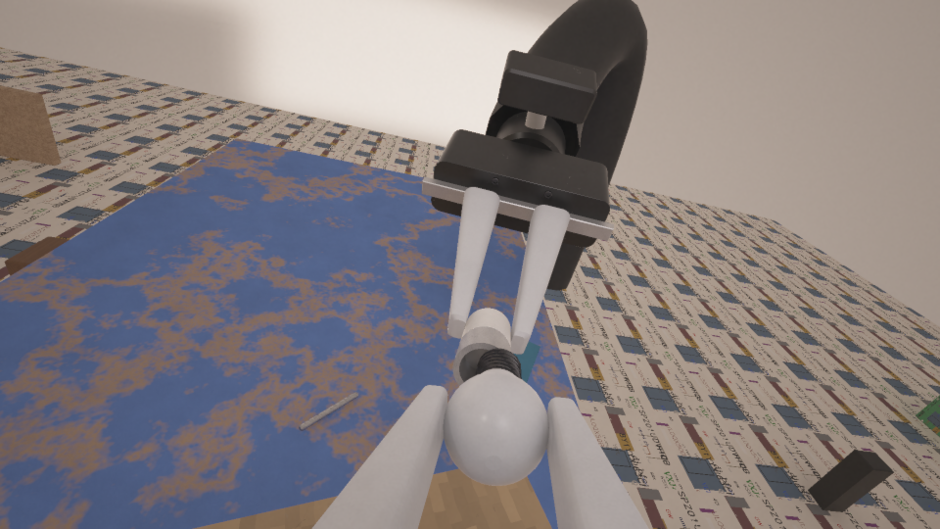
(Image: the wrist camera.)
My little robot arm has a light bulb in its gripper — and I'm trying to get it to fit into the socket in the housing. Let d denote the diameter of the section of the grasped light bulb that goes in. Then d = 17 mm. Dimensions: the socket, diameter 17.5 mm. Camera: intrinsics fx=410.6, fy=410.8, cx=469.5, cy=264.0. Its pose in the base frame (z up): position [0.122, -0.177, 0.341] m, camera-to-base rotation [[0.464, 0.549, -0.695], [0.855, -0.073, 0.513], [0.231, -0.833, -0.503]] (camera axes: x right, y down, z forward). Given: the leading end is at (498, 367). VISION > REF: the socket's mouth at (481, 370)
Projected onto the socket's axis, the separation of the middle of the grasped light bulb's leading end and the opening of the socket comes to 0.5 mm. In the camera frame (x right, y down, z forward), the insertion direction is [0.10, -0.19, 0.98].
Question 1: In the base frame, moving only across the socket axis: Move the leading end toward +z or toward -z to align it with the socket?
-z
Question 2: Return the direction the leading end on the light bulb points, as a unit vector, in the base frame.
[-0.76, 0.60, -0.27]
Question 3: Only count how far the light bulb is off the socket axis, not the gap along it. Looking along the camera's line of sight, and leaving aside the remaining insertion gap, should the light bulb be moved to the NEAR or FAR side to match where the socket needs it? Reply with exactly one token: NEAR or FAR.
FAR
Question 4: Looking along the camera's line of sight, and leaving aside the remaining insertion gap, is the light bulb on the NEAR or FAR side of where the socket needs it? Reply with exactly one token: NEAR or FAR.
NEAR
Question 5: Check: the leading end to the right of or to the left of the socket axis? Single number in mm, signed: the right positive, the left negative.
6.5
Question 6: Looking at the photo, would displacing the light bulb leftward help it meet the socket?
Yes
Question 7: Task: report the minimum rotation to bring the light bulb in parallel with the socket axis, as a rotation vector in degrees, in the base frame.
[-1, -2, -1]
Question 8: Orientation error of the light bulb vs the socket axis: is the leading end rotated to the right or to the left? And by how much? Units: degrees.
left, 0.4°
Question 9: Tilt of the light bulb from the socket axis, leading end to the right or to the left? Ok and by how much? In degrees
left, 0.4°
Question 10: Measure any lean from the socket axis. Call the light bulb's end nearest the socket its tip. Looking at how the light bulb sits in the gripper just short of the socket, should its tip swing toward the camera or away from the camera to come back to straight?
Its tip should swing 2.5° away from the camera.
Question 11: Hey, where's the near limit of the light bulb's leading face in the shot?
(501, 349)
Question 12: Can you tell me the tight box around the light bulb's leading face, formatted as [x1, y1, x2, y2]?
[479, 348, 519, 385]
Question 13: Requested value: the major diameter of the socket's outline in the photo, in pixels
45 px
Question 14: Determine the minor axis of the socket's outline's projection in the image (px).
42 px
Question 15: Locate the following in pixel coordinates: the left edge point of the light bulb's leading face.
(478, 364)
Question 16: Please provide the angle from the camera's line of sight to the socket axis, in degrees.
25.9°
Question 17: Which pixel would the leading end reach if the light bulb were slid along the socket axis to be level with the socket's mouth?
(499, 366)
